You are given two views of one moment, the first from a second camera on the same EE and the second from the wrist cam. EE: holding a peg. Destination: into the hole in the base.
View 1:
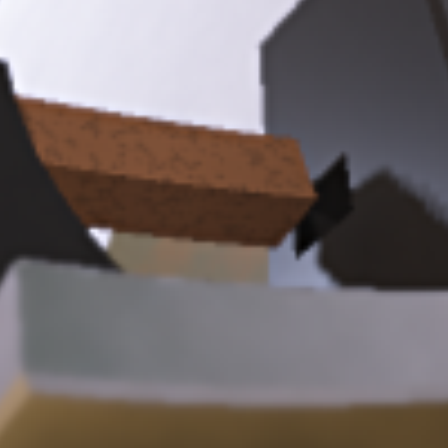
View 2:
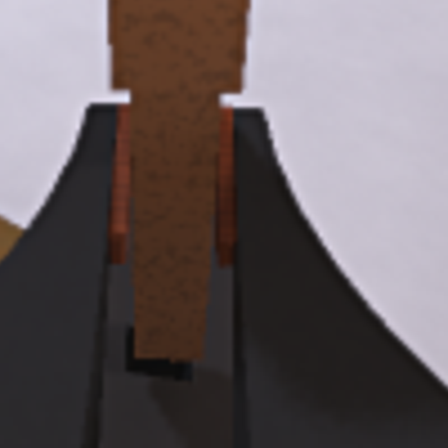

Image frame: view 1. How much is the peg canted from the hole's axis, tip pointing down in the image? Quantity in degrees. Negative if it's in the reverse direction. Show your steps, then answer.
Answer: Tip at [287, 193]
20 mm back along its center line: [128, 174]
If it were straight, that would be at [146, 121]
The difference has a component of 55.1 px down in the image
At about 9.11 px/mm, that's 55.1 / 9.11 = 6.0 mm
Its back end leans asin(6.0 / 20) = 17° that way, so its tip points up in the image
Answer: -17
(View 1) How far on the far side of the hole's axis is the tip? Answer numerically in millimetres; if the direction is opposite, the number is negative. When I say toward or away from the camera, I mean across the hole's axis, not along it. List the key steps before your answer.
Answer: View 1: tip at [287, 193], hole at [321, 205]
View 2: tip at [169, 331], hole at [160, 352]
Let g be the gap along the axis, d the offset away from view 1's camera, and s the offset downward in view 1
s ≈ 0.4 mm
In view 1 it looks 4.2 mm out along the axis: 0.86 g + 0.51 d = 4.2
In view 2 it looks 0.2 mm across the axis (right is positive): -0.76 d - 0.65 s = 0.2
Solving: g = 5.2 mm, d = -0.6 mm
Answer: -0.6
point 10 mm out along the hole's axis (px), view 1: [255, 173]
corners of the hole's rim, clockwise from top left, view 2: [129, 324], [192, 334], [193, 380], [127, 370]
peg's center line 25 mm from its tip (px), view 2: [172, 224]
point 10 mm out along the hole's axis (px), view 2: [177, 304]
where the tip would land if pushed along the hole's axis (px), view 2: [161, 356]
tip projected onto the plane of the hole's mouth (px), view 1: [321, 210]
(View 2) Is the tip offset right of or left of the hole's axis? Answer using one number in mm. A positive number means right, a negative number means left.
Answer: 0.2
